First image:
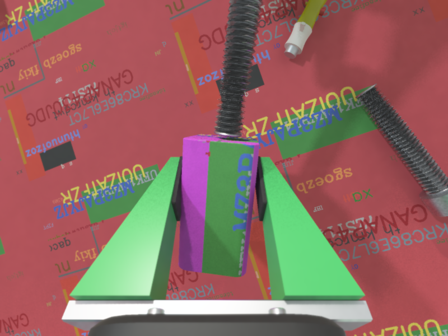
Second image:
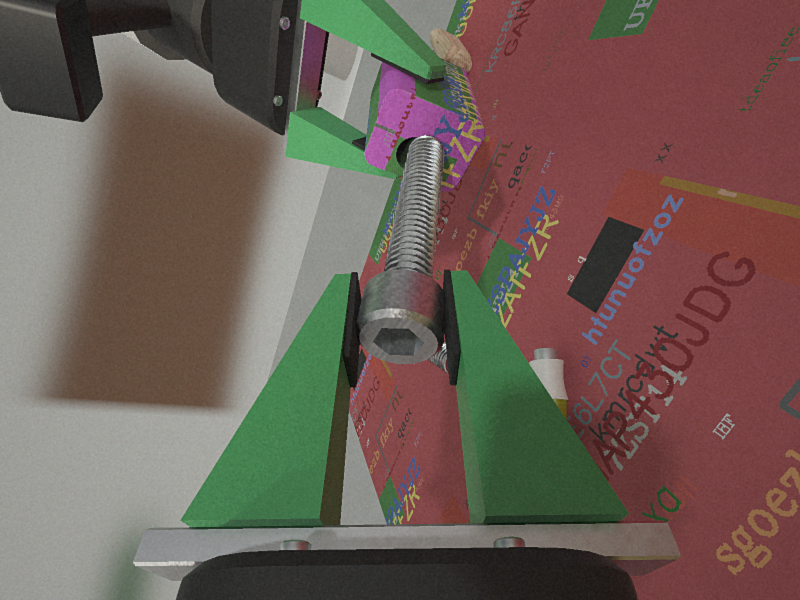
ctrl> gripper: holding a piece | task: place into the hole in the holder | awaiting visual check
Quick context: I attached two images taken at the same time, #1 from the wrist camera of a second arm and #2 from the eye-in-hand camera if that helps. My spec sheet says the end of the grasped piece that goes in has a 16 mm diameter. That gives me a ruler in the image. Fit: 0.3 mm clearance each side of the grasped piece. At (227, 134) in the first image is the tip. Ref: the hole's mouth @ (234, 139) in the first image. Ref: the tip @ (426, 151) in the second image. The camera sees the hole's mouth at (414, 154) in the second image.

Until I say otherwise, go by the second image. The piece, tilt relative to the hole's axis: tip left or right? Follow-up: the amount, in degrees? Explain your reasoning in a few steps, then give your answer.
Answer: Tip at (426, 151)
50 mm back along its center line: (415, 223)
If it were straight, that would be at (433, 220)
The difference has a component of 17.6 px left
At about 2.83 px/mm, that's 17.6 / 2.83 = 6.2 mm
Its tail end leans asin(6.2 / 50) = 7° that way, so its tip points right
Answer: right, 7 deg
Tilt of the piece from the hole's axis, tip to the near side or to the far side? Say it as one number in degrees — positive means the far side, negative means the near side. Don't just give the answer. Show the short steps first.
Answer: Tip at (426, 151)
50 mm back along its center line: (415, 223)
If it were straight, that would be at (433, 220)
The difference has a component of 1.6 px to the far side
At about 2.3 px/mm, that's 1.6 / 2.3 = 0.7 mm
Its tail end leans asin(0.7 / 50) = 1° that way, so its tip points to the near side
Answer: -1
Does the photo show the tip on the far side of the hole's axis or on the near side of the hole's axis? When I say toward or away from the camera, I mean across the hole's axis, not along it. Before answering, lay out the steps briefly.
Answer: The second image: tip at (426, 151), hole at (414, 154)
The first image: tip at (227, 134), hole at (234, 139)
Let g be the gap along the axis, d the offset away from the second image's camera, and s the offset to the right in the second image
s ≈ 5.3 mm
In the second image it looks -1.0 mm out along the axis: 0.47 g + 0.88 d - 0.03 s = -1.0
In the first image it looks 2.4 mm out along the axis: 1.0 g + 0.03 d + 0.07 s = 2.4
Solving: g = 2.1 mm, d = -2.1 mm
Answer: near side
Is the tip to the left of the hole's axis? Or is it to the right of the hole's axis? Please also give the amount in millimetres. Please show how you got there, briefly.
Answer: Tip at (426, 151), hole at (414, 154)
Gap along the axis ≈ 2.1 mm
Pushed straight in, it lands at (426, 149)
Its miss has a component of 12.0 px right
Scale that way ≈ 2.27 px/mm
Offset = 12.0 / 2.27 = 5.3 mm
Answer: right, 5.3 mm
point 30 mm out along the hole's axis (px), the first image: (239, 79)
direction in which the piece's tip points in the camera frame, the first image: [-0.13, 0.94, 0.30]
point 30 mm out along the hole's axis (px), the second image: (416, 192)
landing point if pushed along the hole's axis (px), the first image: (227, 138)
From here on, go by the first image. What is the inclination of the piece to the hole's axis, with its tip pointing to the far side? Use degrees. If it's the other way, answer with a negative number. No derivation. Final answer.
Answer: 6
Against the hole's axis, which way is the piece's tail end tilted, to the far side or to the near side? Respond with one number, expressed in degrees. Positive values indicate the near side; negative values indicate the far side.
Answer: 6
